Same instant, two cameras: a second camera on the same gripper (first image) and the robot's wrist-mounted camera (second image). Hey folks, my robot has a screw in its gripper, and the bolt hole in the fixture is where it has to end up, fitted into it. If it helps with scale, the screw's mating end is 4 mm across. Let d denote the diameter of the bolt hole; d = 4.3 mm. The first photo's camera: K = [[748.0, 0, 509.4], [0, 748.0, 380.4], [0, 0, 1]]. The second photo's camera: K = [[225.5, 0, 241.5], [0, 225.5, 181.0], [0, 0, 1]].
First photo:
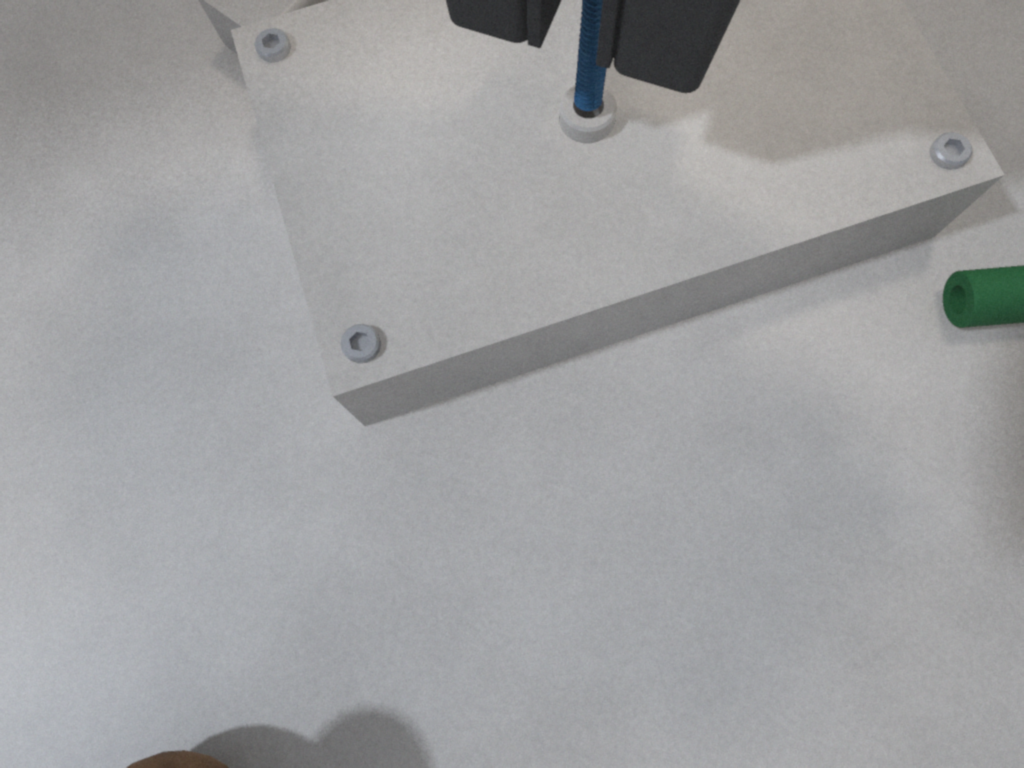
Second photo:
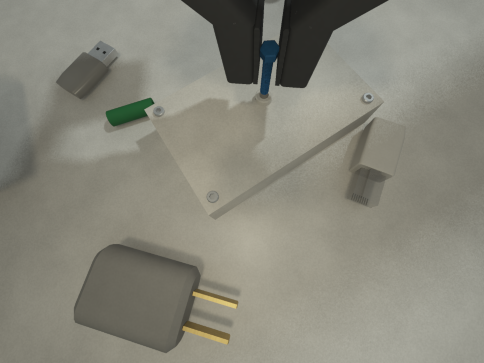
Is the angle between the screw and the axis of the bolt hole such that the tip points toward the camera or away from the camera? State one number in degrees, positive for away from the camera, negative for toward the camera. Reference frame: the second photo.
7
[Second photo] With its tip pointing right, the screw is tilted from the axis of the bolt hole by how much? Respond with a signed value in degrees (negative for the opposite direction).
-1
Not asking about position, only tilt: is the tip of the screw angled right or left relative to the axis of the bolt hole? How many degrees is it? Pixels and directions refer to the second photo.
left, 1°
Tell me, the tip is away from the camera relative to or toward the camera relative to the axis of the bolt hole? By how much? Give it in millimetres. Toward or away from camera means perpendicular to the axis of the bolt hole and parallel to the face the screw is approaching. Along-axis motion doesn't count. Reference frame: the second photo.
away, 0.6 mm
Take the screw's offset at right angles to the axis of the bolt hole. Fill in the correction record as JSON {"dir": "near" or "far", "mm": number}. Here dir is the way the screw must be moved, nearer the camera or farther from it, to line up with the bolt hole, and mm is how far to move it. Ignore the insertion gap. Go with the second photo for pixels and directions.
{"dir": "near", "mm": 0.6}
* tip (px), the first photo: [587, 100]
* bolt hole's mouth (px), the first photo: [588, 105]
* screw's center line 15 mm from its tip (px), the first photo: [598, 7]
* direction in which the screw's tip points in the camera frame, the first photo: [0.01, 0.39, 0.92]
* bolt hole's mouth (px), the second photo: [263, 94]
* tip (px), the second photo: [264, 91]
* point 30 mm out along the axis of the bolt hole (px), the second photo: [269, 37]
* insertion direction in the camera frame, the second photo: [0.04, 0.27, 0.96]
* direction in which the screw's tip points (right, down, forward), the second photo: [0.03, 0.14, 0.99]
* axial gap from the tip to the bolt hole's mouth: 1.8 mm
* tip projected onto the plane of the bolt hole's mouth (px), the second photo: [264, 93]
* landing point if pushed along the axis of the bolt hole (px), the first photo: [587, 108]
